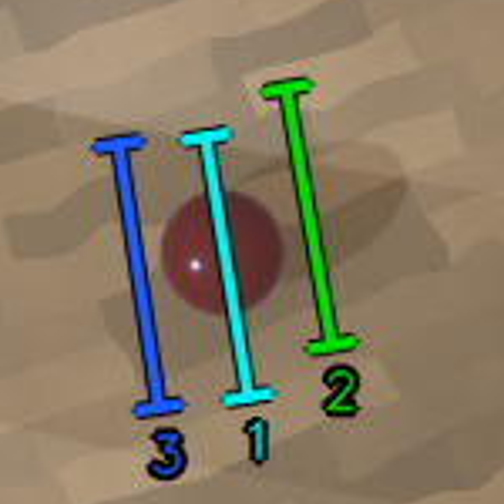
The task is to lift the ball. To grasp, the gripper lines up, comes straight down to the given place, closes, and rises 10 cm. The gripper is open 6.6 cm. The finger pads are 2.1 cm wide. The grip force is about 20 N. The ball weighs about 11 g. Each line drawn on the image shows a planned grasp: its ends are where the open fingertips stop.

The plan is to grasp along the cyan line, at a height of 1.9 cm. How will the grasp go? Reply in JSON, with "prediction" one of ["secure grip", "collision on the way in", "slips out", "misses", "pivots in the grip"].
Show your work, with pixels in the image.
Open fingertips: [205, 137] and [248, 396]
Way in: clear.
The fingers overlap it by 1.4 cm from their tips.
Width at the pads: 3.1 cm
Once gripped, the pads press on it about 10° from head-on.
Weight: about 11 g
Center of mass: [222, 252], 0.0 cm horizontally from the middle of where it's gripped
The pads can hold that.
Answer: {"prediction": "secure grip"}
